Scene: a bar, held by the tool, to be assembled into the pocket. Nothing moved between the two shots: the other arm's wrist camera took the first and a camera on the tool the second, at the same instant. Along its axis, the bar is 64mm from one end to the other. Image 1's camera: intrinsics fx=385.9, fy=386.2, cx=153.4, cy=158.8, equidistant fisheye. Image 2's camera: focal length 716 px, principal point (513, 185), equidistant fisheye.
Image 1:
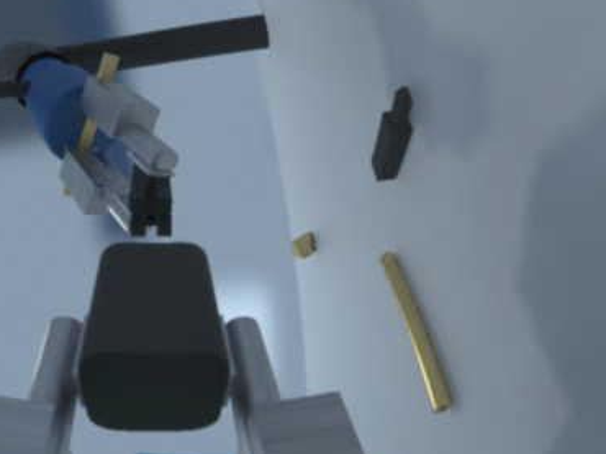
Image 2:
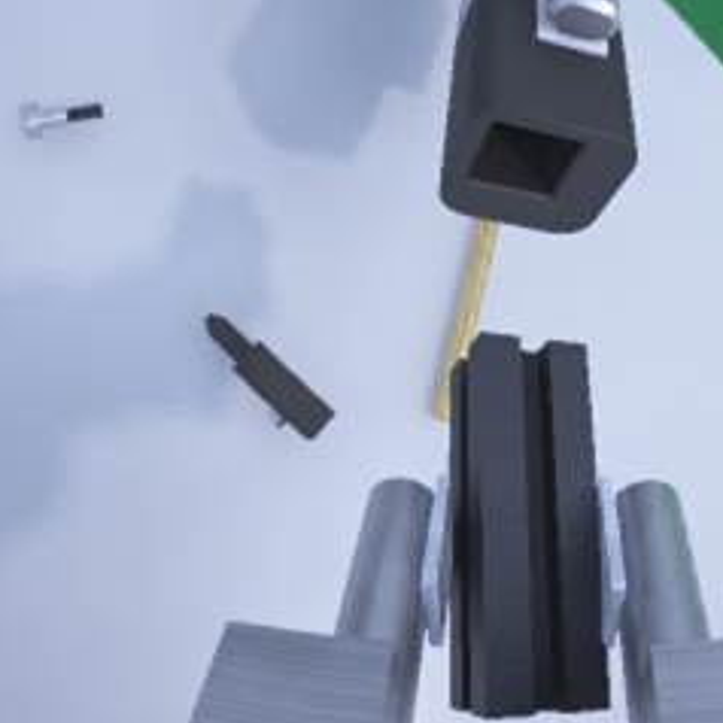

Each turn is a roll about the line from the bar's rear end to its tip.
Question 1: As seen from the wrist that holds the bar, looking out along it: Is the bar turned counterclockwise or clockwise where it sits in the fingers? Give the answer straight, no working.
Clockwise
